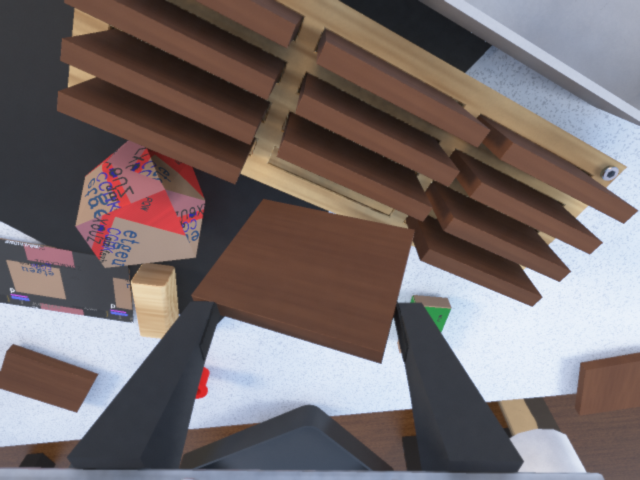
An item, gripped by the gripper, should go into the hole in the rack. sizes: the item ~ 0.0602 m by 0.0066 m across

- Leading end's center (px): (334, 219)
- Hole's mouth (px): (335, 183)
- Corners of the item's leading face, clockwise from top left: (263, 198), (414, 229), (412, 242), (265, 211)
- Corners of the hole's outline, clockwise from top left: (274, 146), (399, 202), (389, 216), (267, 163)
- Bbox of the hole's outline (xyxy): [267, 146, 399, 216]
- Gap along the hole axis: 29.3 mm
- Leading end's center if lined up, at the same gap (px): (337, 216)
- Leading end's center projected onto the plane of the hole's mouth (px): (333, 186)
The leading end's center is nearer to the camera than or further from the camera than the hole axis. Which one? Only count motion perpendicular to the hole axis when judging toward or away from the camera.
Further
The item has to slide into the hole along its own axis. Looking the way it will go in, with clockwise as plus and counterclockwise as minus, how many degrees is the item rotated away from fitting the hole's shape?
-25.4°
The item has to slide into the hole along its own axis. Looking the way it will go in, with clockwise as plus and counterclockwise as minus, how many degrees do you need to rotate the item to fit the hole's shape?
+25.4°
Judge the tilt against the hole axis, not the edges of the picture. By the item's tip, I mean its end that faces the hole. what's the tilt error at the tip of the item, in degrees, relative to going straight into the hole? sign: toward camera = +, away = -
+9.0°
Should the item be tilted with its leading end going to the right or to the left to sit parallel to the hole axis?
Left
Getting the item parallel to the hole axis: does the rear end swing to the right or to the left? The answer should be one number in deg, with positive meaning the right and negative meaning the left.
19.9
